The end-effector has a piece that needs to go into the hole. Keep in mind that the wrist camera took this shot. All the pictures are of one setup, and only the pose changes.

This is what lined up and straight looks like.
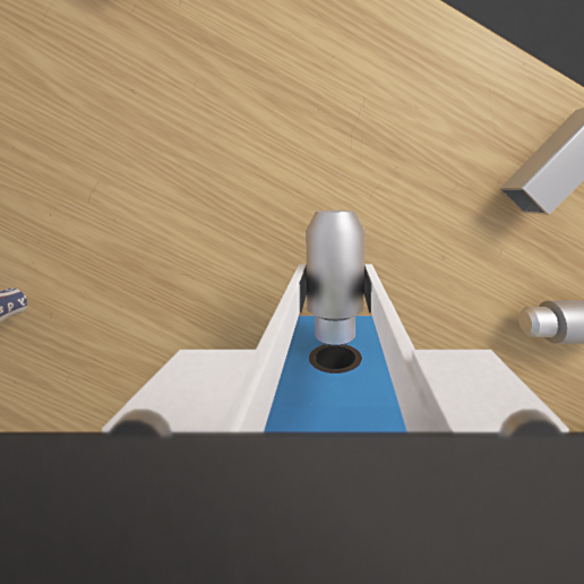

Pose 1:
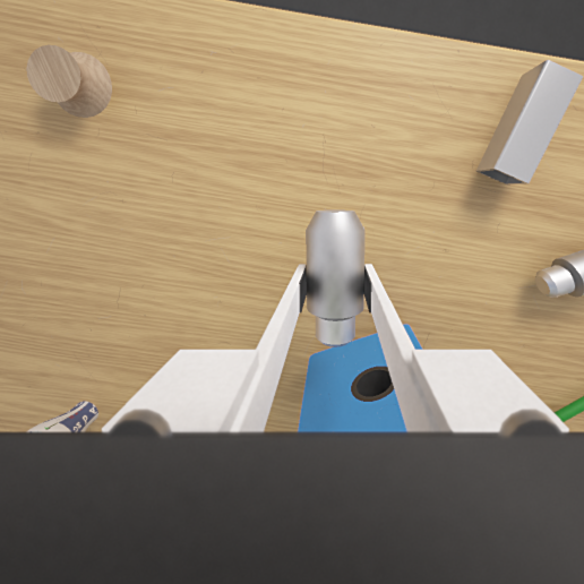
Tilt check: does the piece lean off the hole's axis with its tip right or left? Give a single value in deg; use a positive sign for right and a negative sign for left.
-19

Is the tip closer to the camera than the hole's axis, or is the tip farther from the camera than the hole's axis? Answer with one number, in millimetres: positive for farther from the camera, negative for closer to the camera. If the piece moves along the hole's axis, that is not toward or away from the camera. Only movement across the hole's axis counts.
-5.6

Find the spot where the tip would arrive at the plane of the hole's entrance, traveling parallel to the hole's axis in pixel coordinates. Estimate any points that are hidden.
(357, 399)

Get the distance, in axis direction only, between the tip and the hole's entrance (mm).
28.0

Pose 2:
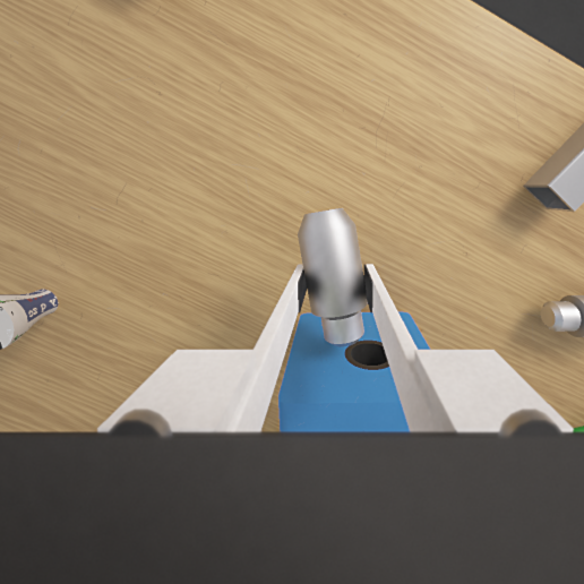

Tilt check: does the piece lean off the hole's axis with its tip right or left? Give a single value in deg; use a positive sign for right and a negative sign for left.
+9

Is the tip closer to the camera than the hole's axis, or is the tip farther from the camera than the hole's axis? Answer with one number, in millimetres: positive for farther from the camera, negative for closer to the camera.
-5.1

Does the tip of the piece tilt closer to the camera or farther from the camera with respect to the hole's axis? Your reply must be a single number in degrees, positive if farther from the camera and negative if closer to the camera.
-4

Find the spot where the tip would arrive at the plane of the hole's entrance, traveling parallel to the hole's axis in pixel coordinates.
(345, 360)

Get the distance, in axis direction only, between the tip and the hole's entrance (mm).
8.9

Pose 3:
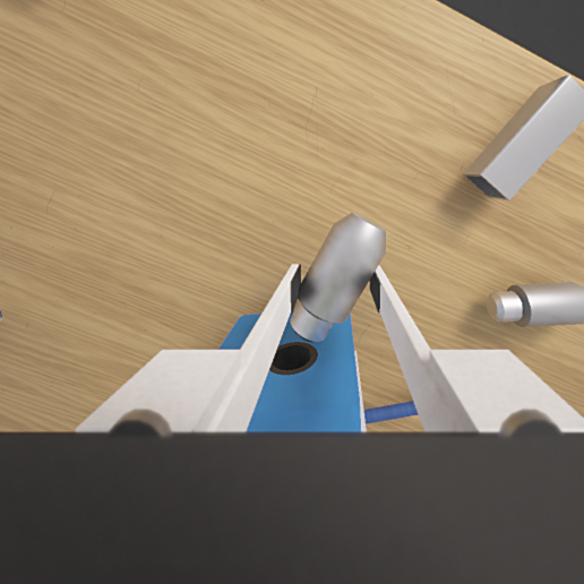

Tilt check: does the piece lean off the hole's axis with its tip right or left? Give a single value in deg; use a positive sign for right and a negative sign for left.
-31

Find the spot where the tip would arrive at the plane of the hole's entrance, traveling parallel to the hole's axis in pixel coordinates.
(307, 355)

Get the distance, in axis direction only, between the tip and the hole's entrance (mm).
10.6
